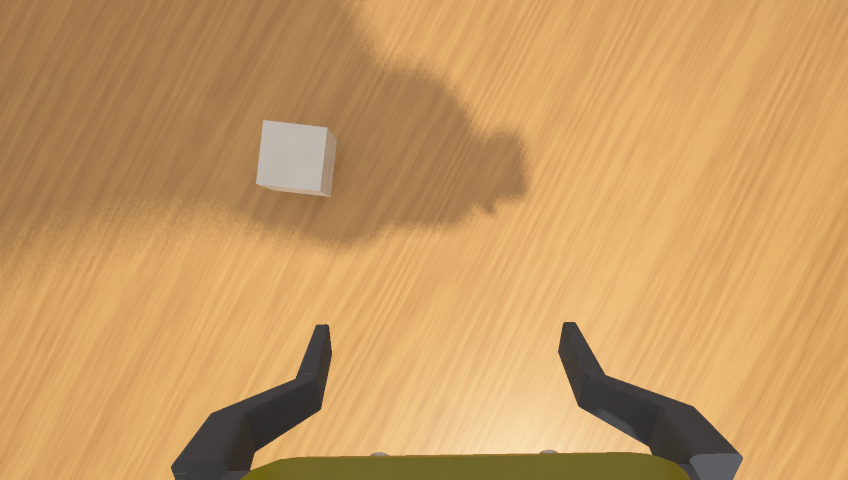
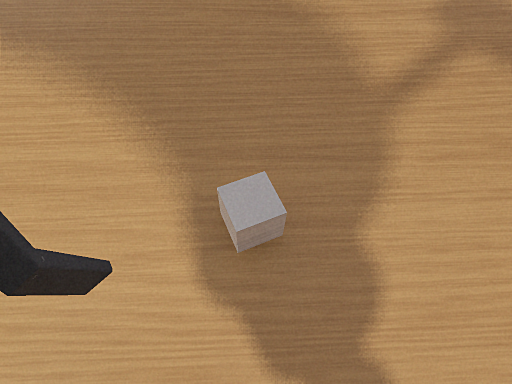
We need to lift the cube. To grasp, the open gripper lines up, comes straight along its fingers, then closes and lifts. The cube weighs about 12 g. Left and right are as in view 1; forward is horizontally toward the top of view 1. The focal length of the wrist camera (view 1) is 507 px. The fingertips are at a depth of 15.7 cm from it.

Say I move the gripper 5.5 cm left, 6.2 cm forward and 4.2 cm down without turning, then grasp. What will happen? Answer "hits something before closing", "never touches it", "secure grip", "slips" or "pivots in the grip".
secure grip

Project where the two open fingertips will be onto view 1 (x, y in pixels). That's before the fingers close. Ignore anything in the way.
(204, 159) and (388, 159)

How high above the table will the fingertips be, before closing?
1.7 cm

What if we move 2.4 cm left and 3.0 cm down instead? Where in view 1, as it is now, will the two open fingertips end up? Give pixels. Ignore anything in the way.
(279, 324) and (473, 322)

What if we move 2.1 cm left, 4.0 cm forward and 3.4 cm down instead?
(289, 215) and (479, 214)

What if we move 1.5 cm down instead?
(336, 331) and (546, 329)
